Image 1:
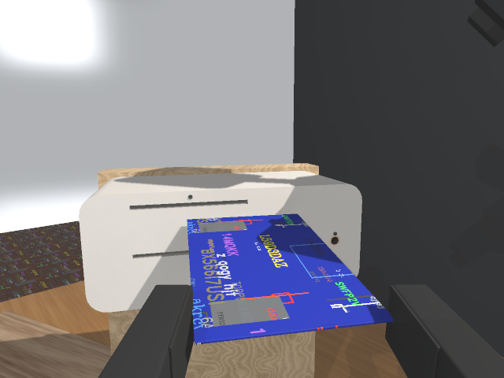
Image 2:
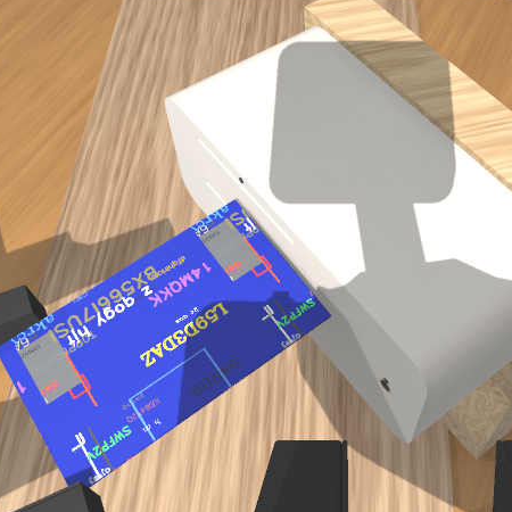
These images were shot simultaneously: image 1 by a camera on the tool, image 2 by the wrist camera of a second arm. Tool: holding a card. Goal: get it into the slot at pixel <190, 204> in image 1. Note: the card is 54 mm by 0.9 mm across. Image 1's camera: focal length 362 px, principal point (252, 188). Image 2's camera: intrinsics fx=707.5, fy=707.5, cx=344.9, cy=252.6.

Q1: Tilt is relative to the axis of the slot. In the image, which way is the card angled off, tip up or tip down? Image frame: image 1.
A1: Tip up
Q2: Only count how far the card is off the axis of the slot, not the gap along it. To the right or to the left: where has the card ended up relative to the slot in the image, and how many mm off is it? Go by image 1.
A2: To the right, 25 mm
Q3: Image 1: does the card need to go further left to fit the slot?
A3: yes
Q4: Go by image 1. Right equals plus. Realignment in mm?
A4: -25 mm
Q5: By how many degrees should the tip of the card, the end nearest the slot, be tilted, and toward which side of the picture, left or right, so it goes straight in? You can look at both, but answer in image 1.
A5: 1.7° to the left
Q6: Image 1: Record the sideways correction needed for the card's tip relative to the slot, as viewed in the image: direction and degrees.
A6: Left, 1.7°
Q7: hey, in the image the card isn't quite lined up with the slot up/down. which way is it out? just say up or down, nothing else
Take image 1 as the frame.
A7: down
